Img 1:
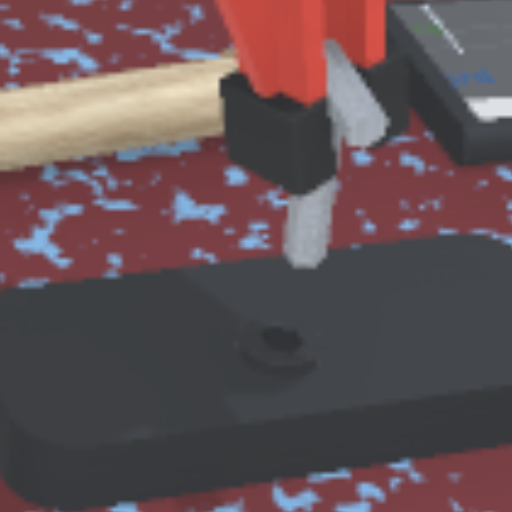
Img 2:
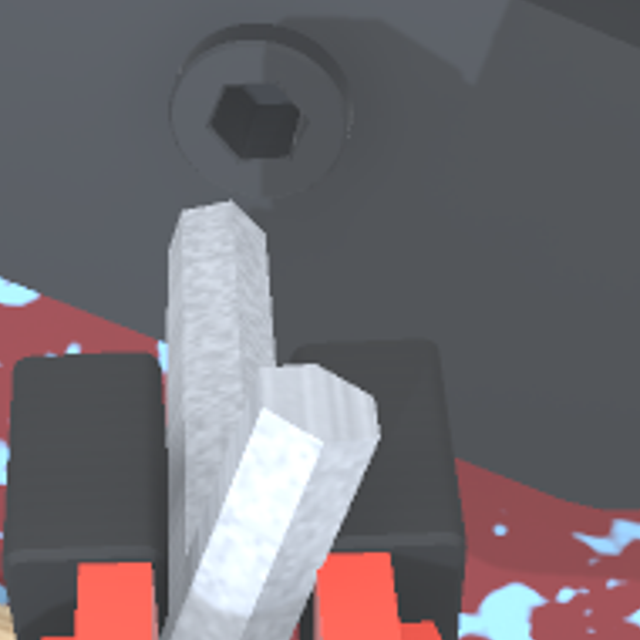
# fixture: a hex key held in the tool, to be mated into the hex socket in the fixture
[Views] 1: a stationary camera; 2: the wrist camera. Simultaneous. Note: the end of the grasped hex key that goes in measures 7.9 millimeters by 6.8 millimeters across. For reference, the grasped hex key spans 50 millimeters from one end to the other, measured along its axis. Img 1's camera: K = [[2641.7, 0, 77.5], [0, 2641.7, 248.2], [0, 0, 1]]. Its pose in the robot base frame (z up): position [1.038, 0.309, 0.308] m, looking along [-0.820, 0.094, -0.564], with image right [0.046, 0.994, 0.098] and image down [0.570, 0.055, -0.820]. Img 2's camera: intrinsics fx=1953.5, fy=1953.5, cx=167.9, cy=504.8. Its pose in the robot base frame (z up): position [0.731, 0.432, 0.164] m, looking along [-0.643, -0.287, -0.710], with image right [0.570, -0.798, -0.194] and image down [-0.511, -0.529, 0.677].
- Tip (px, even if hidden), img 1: x=304, y=254
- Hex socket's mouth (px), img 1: x=281, y=338
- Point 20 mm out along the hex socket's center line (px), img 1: x=297, y=250
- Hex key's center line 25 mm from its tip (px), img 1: x=316, y=157
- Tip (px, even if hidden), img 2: x=216, y=240
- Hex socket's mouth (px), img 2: x=257, y=123
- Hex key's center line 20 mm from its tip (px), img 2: x=221, y=378
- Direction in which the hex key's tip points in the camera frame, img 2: [0.00, -0.60, 0.80]
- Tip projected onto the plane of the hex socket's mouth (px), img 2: x=257, y=104
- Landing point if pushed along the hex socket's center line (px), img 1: x=288, y=343
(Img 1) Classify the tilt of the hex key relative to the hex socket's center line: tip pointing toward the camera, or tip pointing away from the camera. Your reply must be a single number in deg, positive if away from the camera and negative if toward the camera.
13
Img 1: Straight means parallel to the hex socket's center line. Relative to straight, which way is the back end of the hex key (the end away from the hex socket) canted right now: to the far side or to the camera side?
Camera side
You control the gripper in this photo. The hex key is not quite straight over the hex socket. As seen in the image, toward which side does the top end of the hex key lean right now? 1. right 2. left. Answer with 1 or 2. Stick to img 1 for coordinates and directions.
2
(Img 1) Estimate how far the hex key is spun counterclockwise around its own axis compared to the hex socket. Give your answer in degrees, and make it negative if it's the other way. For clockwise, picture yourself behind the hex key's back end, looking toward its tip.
3
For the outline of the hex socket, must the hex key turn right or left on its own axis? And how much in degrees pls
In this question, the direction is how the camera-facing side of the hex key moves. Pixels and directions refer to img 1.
3 deg left
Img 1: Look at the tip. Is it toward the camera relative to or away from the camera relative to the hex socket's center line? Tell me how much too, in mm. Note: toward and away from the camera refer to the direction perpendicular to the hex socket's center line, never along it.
1.3 mm toward
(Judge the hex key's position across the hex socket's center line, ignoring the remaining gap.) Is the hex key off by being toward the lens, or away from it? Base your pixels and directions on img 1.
Toward the lens, 1.3 mm.
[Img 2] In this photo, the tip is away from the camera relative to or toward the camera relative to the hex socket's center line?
Toward
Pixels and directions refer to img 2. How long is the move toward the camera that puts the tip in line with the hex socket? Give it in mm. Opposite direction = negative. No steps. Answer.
-2.0
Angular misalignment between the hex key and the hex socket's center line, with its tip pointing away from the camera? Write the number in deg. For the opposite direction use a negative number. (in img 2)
9
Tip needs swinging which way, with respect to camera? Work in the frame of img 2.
Toward the camera.
